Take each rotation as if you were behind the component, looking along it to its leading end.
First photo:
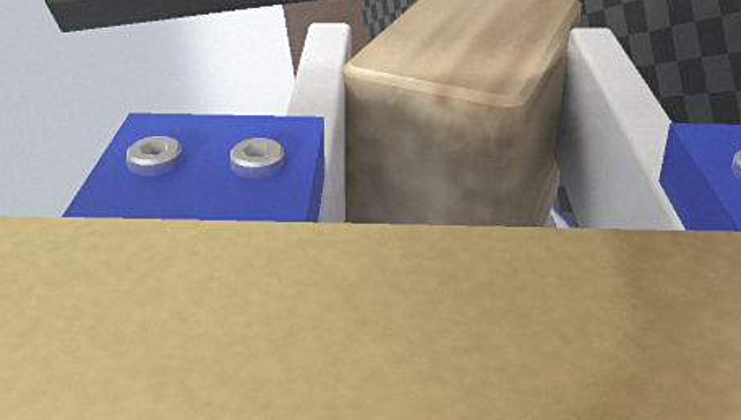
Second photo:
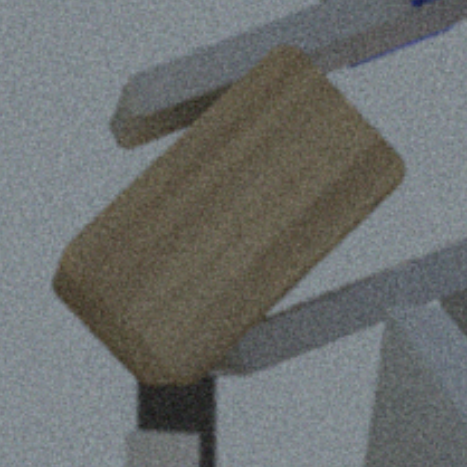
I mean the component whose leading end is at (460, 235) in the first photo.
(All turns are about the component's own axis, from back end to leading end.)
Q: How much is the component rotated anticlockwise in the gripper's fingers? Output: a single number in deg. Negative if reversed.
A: -22
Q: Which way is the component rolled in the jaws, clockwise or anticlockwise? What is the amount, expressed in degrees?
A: 22° clockwise
